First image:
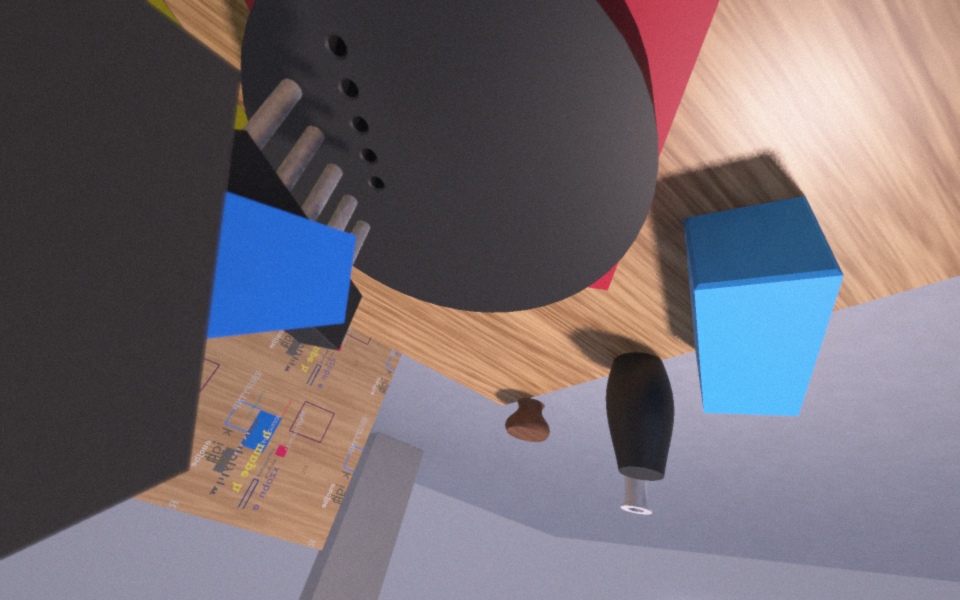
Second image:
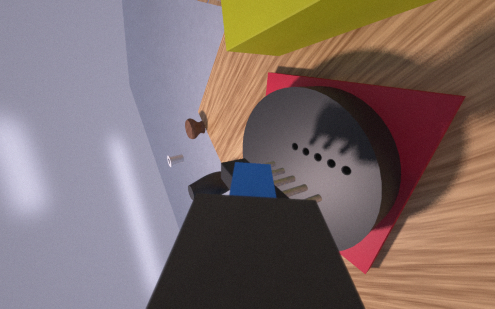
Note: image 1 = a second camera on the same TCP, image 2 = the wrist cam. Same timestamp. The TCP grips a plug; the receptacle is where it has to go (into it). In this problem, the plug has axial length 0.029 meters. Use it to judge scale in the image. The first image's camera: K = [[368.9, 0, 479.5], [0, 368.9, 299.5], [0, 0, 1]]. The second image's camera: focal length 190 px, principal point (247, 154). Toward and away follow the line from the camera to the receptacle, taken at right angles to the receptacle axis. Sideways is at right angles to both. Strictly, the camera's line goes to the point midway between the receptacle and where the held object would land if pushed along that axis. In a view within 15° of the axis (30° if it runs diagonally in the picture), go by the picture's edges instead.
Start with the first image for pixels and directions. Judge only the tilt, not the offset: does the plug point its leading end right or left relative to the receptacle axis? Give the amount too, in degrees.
Left, 6 deg

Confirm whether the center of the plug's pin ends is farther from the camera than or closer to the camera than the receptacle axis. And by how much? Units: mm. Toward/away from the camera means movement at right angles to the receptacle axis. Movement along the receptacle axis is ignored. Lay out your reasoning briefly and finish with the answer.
The first image: leading end at (334, 170), receptacle at (359, 125)
The second image: leading end at (293, 178), receptacle at (317, 157)
Let g be the gap along the axis, d the offset away from the first image's camera, and s the offset to the right in the first image
s ≈ 1.8 mm
In the first image it looks 9.5 mm out along the axis: 0.64 g + 0.76 d - 0.01 s = 9.5
In the second image it looks 5.2 mm across the axis (down is positive): -1.0 d = 5.2
Solving: g = 21.0 mm, d = -5.2 mm
=> Closer, 5.2 mm

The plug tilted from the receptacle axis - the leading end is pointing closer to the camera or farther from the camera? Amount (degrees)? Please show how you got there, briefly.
If it were straight, the plug would be seen about 47° from end-on
It's seen about 53° from end-on
Its rear end leans 53 - 47 = 6° farther from the camera, so its leading end points closer to the camera
=> Closer, 6 deg

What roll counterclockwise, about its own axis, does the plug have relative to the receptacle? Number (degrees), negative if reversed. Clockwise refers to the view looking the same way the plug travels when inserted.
1

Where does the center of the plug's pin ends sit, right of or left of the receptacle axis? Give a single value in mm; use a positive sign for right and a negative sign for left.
1.8

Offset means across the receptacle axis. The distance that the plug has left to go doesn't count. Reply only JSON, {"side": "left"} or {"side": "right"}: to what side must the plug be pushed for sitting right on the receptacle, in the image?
{"side": "left"}

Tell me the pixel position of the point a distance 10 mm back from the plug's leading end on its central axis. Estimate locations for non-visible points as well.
(312, 207)

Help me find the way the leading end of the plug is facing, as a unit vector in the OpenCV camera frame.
[0.22, -0.85, 0.47]

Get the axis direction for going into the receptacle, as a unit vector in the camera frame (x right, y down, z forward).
[0.23, -0.78, 0.59]

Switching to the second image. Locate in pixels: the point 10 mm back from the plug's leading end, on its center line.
(276, 183)

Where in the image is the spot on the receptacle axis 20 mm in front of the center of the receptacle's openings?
(293, 166)

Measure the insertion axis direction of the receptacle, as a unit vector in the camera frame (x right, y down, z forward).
[0.80, -0.22, 0.56]

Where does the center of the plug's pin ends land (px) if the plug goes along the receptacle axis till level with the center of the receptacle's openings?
(319, 167)

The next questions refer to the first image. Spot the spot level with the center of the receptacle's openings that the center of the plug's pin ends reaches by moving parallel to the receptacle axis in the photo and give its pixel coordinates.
(377, 117)
